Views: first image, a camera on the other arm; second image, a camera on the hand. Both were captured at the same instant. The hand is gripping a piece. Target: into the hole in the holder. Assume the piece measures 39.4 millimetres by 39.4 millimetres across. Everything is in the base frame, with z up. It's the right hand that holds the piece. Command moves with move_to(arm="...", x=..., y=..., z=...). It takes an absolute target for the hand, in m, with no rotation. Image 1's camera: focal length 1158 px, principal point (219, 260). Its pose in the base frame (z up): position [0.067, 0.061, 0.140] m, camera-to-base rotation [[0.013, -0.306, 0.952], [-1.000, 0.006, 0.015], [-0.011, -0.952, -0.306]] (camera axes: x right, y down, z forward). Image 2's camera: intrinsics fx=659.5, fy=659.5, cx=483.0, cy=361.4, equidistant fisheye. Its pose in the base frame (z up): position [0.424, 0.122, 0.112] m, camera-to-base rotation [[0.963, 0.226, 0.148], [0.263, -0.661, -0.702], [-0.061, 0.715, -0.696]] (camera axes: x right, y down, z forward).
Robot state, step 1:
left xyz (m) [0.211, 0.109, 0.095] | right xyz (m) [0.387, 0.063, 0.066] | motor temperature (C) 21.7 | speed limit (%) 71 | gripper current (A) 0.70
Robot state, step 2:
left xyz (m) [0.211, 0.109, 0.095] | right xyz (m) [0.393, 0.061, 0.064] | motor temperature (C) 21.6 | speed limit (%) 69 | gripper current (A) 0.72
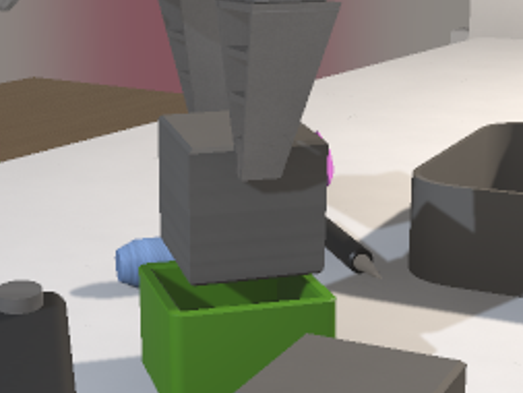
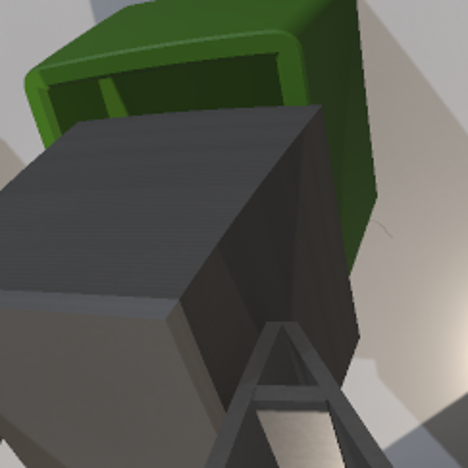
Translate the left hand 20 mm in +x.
move_to(arm="left", x=0.231, y=0.109, z=0.095)
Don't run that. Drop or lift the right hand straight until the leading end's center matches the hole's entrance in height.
move_to(arm="right", x=0.393, y=0.061, z=0.060)
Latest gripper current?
0.72 A
